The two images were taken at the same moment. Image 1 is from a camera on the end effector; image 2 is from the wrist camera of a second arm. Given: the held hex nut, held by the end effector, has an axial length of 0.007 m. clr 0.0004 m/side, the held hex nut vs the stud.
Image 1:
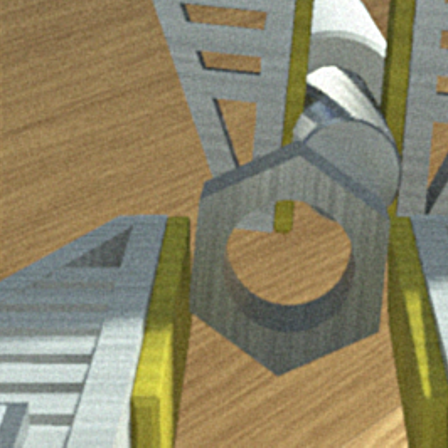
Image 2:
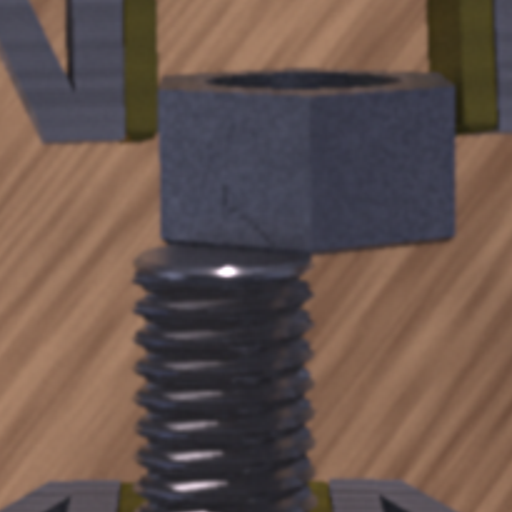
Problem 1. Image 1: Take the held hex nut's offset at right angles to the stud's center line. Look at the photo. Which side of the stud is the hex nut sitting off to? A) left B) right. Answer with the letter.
A
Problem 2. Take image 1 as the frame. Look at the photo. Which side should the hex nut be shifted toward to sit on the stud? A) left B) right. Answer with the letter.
B
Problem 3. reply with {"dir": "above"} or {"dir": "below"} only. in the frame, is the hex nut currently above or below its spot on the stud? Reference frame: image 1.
{"dir": "below"}
